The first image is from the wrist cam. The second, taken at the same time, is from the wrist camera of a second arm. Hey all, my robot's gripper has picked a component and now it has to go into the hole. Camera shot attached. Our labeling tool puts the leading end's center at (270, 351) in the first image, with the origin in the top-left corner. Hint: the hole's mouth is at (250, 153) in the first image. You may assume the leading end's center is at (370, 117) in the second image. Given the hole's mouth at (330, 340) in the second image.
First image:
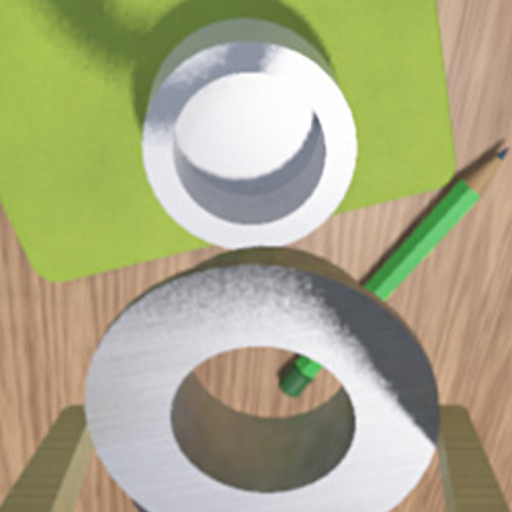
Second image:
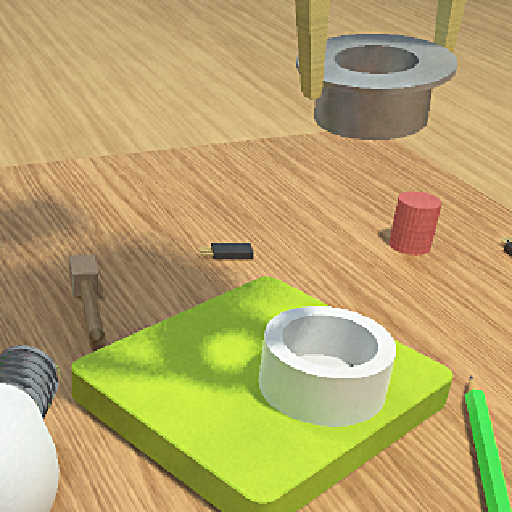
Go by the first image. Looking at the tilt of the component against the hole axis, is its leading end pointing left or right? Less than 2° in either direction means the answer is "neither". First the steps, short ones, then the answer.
Leading end at (270, 351)
10 mm back along its center line: (267, 387)
If it were straight, that would be at (274, 387)
The difference has a component of 7.2 px left
At about 6.62 px/mm, that's 7.2 / 6.62 = 1.1 mm
Its rear end leans asin(1.1 / 10) = 6° that way, so its leading end points right
Final answer: right
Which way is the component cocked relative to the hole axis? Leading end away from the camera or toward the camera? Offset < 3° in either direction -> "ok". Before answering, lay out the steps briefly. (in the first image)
Leading end at (270, 351)
10 mm back along its center line: (267, 387)
If it were straight, that would be at (274, 387)
The difference has a component of 0.5 px toward the camera
At about 5.39 px/mm, that's 0.5 / 5.39 = 0.1 mm
Its rear end leans asin(0.1 / 10) = 1° that way, so its leading end points away from the camera
Final answer: ok
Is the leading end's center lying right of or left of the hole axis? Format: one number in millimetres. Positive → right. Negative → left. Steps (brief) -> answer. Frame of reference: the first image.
Leading end at (270, 351), hole at (250, 153)
Gap along the axis ≈ 88.7 mm
Pushed straight in, it lands at (250, 154)
Its miss has a component of 0.0 px right
Scale that way ≈ 4.11 px/mm
Offset = 0.0 / 4.11 = 0.0 mm
Final answer: 0.0
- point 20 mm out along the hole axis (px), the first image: (253, 185)
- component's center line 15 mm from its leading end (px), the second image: (374, 72)
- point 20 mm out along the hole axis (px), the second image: (338, 295)
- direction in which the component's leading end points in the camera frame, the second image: [0.03, 0.78, 0.63]
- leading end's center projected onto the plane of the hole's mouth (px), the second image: (330, 340)
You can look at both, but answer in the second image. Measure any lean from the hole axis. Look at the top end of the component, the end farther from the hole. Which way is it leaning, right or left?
Left
